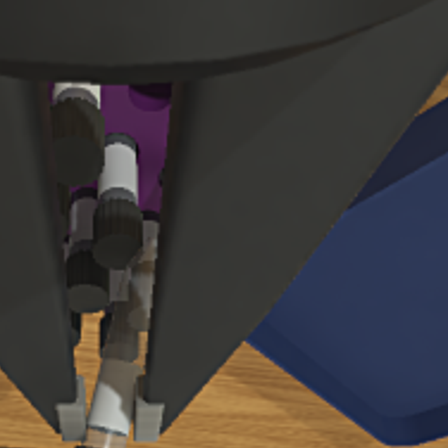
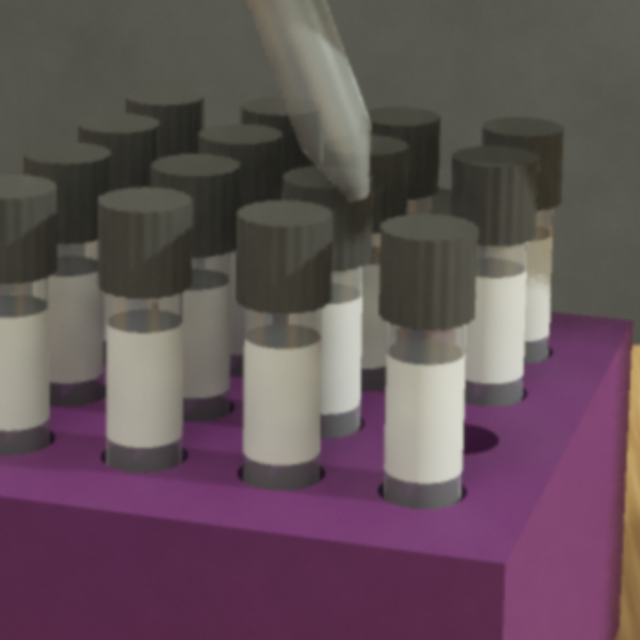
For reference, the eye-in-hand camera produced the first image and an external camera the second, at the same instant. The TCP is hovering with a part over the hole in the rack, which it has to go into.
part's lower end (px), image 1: [152, 240]
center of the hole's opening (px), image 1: [152, 89]
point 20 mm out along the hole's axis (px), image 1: [154, 142]
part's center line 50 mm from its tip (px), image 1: [106, 432]
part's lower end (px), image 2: [359, 199]
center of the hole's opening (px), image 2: [456, 438]
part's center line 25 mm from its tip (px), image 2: [298, 32]
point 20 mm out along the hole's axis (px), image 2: [460, 306]
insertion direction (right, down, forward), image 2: [-0.02, 0.98, 0.19]
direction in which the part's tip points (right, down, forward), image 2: [0.34, 0.94, 0.01]
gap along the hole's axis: 36.4 mm
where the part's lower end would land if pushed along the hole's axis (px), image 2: [354, 443]
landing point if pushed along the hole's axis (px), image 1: [148, 142]

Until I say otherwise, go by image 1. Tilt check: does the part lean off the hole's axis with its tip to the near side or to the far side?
near side

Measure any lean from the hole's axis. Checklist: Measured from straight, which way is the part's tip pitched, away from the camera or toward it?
The tip is pitched 18° toward the camera.

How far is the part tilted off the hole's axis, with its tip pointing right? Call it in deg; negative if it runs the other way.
15

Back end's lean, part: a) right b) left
b

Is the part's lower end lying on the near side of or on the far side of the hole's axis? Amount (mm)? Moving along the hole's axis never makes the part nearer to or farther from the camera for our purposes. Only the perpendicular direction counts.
far side, 15.1 mm

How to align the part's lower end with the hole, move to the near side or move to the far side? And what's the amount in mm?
near side, 15.1 mm

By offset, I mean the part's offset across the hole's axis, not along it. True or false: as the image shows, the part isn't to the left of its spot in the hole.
False

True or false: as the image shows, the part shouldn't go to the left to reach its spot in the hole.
True

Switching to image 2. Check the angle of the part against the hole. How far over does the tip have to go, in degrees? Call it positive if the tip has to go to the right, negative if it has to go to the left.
-22°
